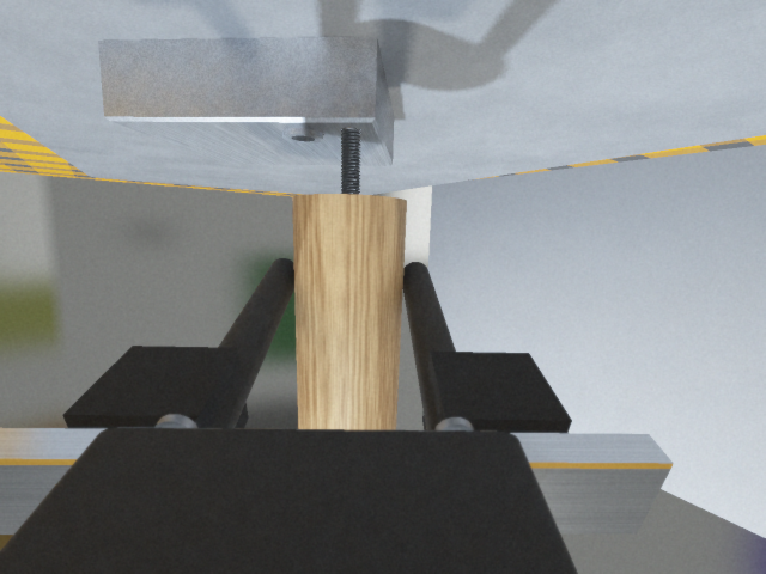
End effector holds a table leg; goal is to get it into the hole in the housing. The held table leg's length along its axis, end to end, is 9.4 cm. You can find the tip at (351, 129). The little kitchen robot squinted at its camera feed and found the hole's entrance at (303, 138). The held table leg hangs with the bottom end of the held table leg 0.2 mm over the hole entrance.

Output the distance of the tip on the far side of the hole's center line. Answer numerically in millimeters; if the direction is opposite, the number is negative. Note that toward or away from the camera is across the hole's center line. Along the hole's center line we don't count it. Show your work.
Tip at (351, 129), hole at (303, 138)
Gap along the axis ≈ 0.2 mm
Pushed straight in, it lands at (351, 129)
Its miss has a component of 12.8 px closer to the camera
Scale that way ≈ 0.82 px/mm
Offset = 12.8 / 0.82 = 15.6 mm
So: -15.6
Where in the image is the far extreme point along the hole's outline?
(303, 141)
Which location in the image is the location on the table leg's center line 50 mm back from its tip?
(349, 299)
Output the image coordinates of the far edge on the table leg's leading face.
(350, 132)
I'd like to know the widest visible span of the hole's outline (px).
24 px
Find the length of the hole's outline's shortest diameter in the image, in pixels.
5 px
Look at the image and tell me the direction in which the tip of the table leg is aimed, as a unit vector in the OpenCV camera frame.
[0.02, -0.99, -0.15]
